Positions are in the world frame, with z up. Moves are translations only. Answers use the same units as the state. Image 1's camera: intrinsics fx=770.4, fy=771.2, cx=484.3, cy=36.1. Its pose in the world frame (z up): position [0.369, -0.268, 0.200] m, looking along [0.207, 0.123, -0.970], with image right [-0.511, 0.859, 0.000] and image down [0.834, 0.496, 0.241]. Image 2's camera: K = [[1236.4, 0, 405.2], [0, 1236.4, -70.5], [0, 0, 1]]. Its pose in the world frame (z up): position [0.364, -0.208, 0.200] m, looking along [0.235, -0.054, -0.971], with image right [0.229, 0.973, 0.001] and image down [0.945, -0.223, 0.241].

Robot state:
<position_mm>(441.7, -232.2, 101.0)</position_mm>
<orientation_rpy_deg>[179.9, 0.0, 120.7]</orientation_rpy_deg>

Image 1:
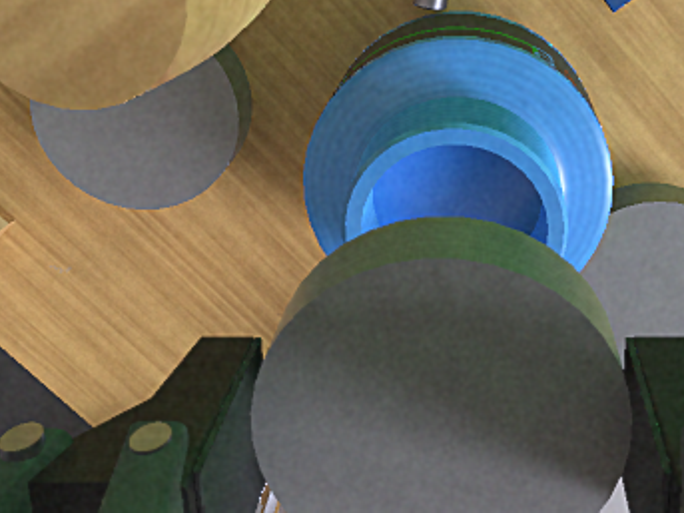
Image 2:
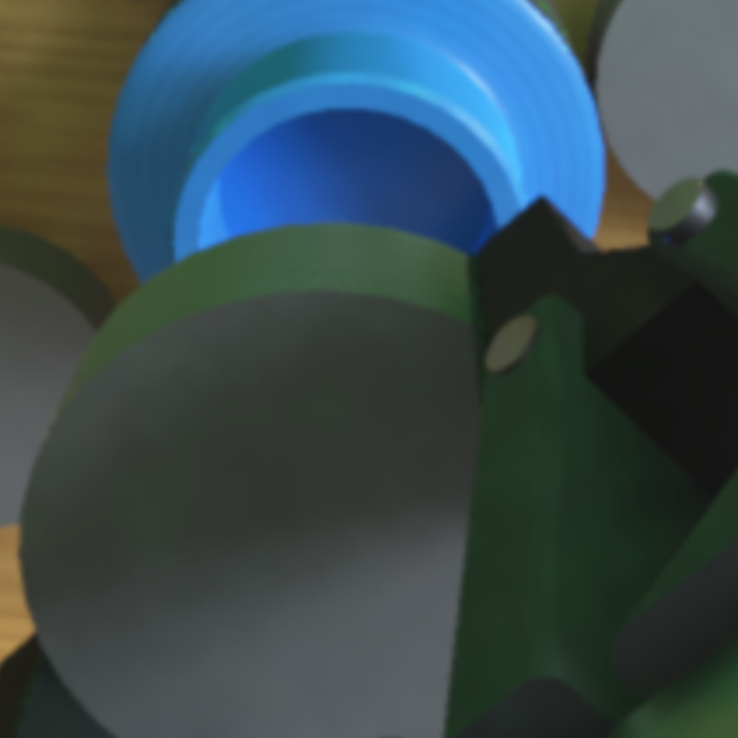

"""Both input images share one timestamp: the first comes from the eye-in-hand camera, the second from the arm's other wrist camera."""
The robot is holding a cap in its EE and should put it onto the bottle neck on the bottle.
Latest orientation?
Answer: [179.9, 0.0, 120.7]
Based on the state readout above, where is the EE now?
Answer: (441.7, -232.2, 101.0)
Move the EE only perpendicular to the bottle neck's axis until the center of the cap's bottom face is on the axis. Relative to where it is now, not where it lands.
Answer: (0.2, -0.3, 0.0)
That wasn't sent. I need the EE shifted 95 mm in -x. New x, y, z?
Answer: (346.7, -232.2, 101.0)
